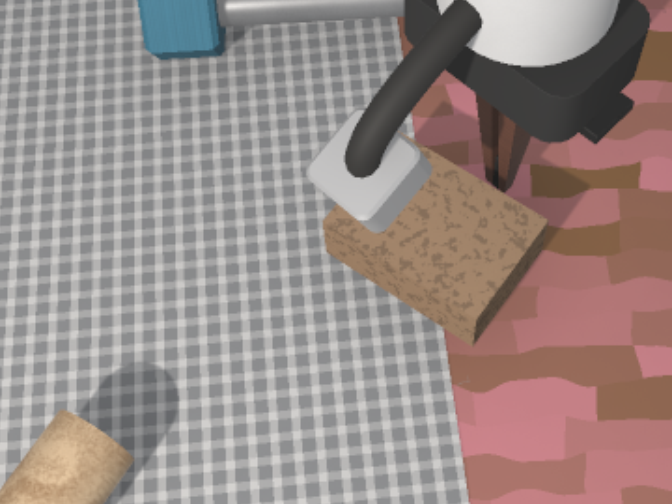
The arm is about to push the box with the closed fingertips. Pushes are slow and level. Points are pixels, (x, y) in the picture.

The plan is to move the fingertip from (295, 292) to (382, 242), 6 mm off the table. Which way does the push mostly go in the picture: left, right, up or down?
right

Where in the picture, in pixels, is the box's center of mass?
(434, 236)

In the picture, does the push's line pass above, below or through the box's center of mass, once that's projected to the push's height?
Above it

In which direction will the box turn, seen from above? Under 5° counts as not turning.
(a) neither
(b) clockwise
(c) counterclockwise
b
